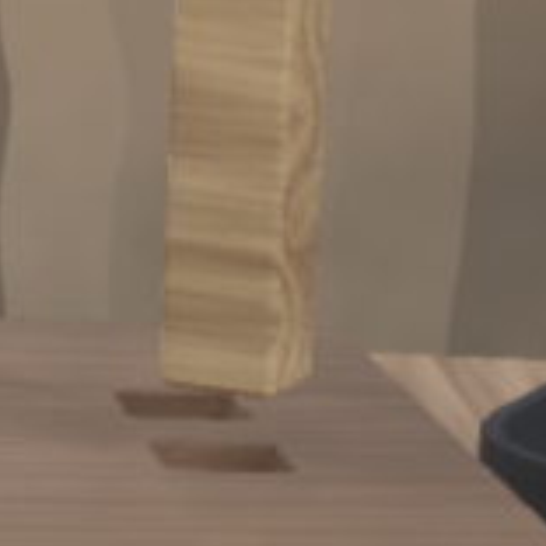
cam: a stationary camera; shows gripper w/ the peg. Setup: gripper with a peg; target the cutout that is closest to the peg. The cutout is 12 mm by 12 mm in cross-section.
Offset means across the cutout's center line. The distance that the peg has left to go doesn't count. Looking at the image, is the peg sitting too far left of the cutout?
No
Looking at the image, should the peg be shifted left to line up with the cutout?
Yes
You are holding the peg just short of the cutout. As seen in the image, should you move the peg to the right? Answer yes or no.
No
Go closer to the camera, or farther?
Farther.
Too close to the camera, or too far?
Too close.
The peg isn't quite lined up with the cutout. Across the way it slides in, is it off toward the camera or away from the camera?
toward
